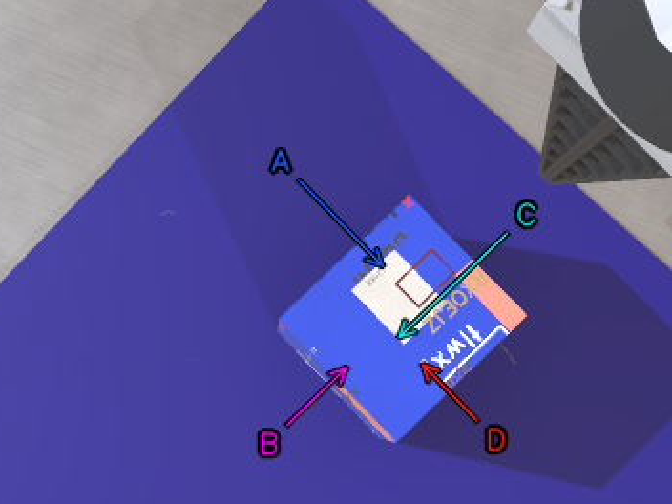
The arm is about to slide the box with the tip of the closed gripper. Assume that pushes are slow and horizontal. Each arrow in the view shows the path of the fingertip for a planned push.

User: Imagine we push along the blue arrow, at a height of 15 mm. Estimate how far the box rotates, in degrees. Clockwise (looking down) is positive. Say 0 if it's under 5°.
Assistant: 9
